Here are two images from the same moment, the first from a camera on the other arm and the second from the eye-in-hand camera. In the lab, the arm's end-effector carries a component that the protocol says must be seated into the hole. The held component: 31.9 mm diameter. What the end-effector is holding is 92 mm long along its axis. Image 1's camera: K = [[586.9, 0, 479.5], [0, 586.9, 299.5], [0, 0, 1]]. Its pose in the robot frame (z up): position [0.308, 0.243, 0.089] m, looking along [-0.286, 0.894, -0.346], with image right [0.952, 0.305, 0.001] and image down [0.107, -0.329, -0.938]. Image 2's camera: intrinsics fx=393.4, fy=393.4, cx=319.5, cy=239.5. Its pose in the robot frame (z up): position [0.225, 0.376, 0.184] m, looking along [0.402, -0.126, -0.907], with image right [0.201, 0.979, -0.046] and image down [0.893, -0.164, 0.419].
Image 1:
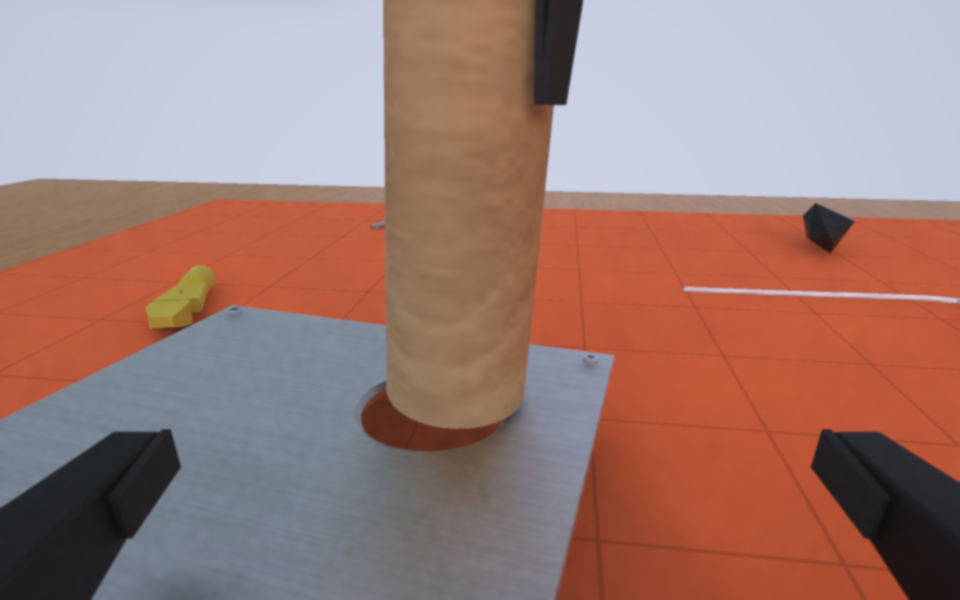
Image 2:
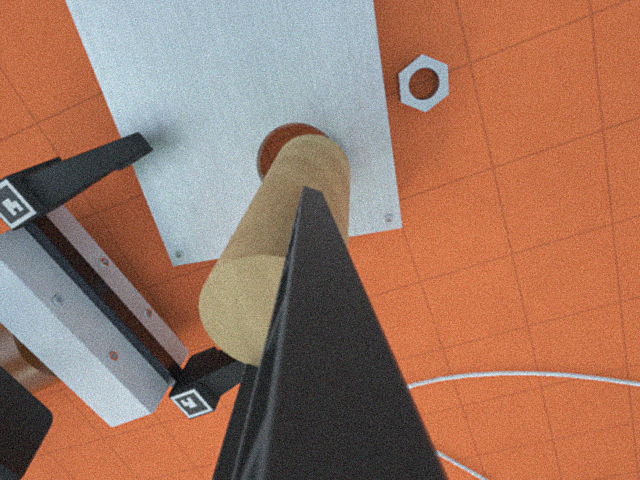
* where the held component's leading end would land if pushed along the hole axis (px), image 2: [312, 170]
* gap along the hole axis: 2.5 mm
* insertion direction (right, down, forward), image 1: [0.00, 0.94, 0.35]
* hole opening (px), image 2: [297, 165]
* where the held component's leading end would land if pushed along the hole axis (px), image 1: [456, 396]
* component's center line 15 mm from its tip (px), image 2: [308, 185]
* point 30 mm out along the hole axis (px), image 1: [428, 280]
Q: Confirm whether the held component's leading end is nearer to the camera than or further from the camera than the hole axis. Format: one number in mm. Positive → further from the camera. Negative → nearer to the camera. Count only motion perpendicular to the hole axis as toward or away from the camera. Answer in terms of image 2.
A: +0.2
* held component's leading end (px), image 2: [312, 172]
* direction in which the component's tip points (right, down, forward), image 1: [-0.06, 0.91, 0.41]
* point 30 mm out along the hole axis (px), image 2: [289, 186]
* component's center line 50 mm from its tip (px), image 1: [465, 172]
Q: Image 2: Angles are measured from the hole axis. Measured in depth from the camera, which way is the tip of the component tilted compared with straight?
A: Toward the camera
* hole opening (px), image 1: [432, 406]
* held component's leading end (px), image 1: [455, 386]
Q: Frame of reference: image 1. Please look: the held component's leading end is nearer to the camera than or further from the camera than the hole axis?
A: further
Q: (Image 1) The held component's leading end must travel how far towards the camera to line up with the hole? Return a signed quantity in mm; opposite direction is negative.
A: +4.1
